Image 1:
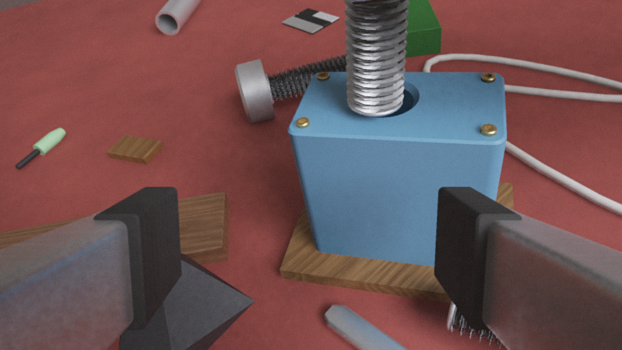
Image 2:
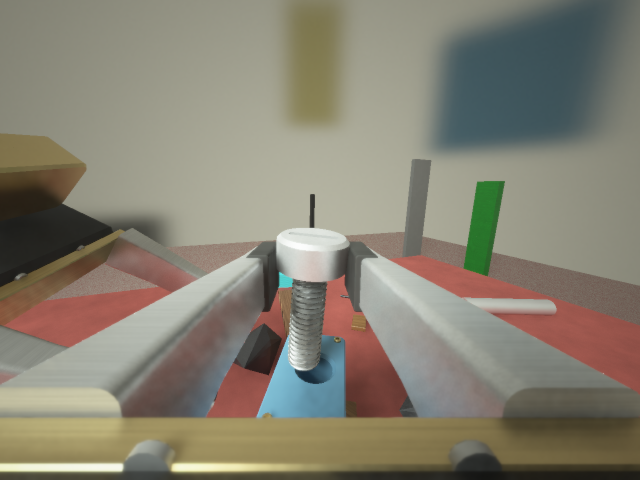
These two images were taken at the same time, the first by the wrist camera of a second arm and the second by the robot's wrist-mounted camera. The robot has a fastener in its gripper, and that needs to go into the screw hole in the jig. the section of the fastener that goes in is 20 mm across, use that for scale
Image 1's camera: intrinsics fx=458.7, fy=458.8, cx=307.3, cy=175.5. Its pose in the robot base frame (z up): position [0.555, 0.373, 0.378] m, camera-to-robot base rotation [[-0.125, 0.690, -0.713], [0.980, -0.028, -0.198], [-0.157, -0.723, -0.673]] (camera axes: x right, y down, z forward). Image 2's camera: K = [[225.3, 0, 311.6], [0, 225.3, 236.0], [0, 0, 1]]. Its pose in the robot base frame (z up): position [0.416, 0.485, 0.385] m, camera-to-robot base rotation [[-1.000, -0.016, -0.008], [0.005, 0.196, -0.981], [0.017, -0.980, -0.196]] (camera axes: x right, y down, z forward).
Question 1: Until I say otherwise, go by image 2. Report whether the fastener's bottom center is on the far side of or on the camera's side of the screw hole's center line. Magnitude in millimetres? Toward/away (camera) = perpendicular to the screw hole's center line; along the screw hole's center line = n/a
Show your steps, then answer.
Image 2: bottom at x=303, y=358, screw hole at x=315, y=366
Image 1: bottom at x=374, y=102, screw hole at x=384, y=97
Let g be the gap along the axis, d the offset away from image 2's camera, and s the offset to the right in image 2
s ≈ -7.0 mm
In image 2 it looks 4.0 mm out along the axis: 0.75 g + 0.66 d + 0.02 s = 4.0
In image 1 it looks -3.4 mm across the axis (right is positive): -1.0 d + 0.04 s = -3.4
Solving: g = 2.8 mm, d = 3.1 mm
Answer: 3.1 mm to the far side

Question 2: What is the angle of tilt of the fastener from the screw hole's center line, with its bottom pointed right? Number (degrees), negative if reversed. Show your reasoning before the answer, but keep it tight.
Bottom at x=303, y=358
50 mm back along its center line: x=309, y=284
If it were straight, that would be at x=304, y=281
The difference has a component of 5.2 px right
At about 1.78 px/mm, that's 5.2 / 1.78 = 2.9 mm
Its top leans asin(2.9 / 50) = 3° that way, so its bottom points left
Answer: -3

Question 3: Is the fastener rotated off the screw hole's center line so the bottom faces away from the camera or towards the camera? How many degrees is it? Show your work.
If it were straight, the fastener would be seen about 50° from end-on
It's seen about 46° from end-on
Its top leans 50 - 46 = 4° towards the camera, so its bottom points away from the camera
Answer: 4 degrees away
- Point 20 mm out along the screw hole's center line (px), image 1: x=381, y=47
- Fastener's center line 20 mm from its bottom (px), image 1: x=375, y=49
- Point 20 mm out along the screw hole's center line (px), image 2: x=315, y=336
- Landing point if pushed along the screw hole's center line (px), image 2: x=303, y=362
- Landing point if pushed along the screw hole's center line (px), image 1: x=375, y=108

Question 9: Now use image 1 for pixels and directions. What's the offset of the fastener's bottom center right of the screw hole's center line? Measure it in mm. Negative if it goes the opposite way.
-3.4

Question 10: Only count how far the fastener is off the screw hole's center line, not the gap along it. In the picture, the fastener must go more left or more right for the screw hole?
More right
